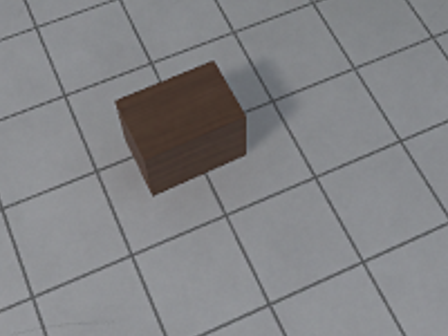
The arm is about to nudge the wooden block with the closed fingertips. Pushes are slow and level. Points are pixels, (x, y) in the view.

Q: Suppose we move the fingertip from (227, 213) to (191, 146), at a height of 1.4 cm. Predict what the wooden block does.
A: It slides along with almost no turn.
